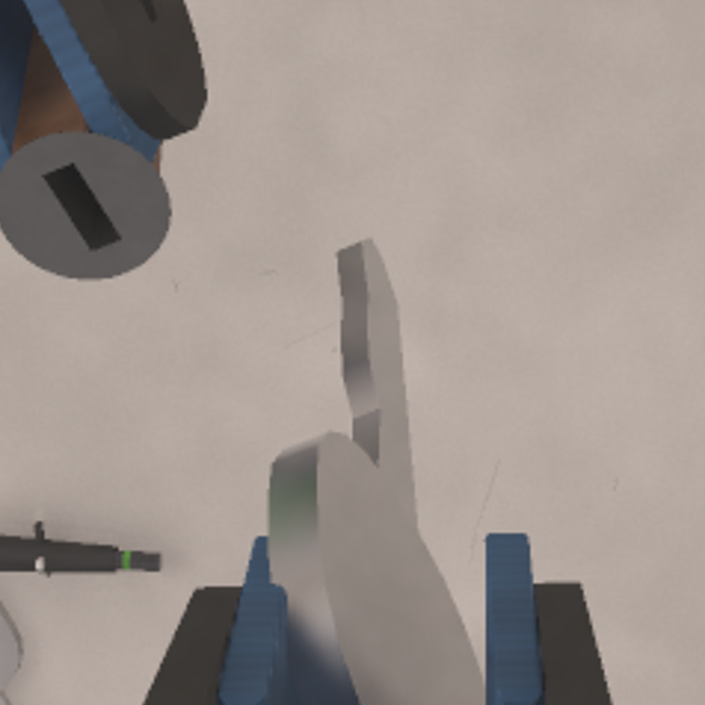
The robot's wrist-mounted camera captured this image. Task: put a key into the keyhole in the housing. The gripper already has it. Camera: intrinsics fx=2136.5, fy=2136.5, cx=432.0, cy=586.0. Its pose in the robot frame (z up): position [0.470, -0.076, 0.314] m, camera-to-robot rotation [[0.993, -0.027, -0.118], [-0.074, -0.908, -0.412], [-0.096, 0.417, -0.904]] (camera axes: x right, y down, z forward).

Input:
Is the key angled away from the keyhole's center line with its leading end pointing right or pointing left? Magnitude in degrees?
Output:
left, 1°
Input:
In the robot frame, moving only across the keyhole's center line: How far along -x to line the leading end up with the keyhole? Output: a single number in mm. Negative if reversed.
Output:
19
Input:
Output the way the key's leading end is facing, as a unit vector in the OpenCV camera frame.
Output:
[-0.07, -0.68, 0.73]
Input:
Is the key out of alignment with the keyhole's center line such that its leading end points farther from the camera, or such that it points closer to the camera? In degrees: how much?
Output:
farther, 1°
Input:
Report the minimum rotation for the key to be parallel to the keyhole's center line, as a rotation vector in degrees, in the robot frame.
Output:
[1, -1, -1]
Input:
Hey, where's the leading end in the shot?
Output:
(364, 252)
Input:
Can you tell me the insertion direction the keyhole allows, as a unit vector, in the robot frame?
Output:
[-0.11, 0.34, -0.94]
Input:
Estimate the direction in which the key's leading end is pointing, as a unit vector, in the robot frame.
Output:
[-0.13, 0.32, -0.94]
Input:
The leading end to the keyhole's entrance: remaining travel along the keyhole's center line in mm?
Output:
0 mm
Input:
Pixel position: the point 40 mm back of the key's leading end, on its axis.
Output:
(392, 632)
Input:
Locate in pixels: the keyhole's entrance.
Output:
(82, 207)
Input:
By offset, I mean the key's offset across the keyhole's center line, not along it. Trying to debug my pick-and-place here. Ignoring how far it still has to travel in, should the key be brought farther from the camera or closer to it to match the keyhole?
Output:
Closer
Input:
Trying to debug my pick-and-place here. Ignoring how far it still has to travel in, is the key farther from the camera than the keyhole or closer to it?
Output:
Farther
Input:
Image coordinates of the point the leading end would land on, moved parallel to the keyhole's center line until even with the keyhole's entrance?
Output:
(364, 249)
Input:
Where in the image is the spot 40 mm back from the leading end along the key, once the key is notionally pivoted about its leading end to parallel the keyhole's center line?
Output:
(379, 642)
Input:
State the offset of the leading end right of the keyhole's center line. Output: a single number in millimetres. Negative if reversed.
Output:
20
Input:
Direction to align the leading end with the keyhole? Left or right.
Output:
left
